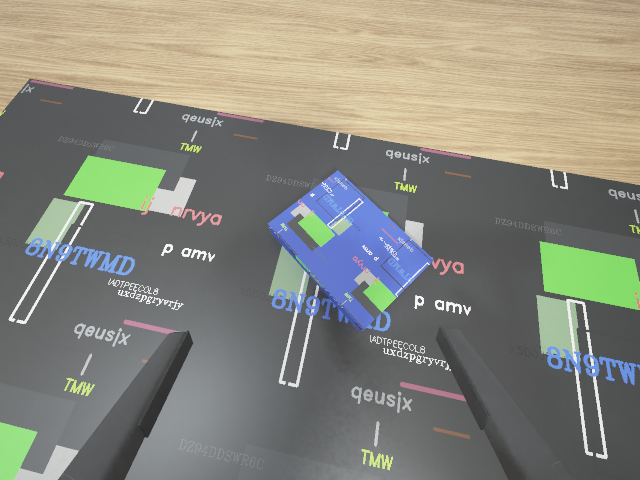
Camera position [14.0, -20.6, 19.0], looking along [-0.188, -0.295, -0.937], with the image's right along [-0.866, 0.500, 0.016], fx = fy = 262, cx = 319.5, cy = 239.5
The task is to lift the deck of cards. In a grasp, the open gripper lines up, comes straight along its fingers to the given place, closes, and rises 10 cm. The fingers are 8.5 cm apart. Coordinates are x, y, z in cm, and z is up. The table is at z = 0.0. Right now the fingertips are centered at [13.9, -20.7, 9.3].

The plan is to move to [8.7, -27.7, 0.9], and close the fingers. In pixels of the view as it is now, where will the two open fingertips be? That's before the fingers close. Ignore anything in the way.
[274, 214] and [385, 214]

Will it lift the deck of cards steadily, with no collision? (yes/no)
no

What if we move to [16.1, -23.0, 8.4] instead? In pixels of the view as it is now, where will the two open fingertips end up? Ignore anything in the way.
[127, 311] and [346, 307]

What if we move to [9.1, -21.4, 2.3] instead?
[309, 285] and [442, 284]

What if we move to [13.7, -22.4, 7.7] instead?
[198, 295] and [398, 293]

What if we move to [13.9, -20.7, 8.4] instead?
[203, 335] and [428, 332]
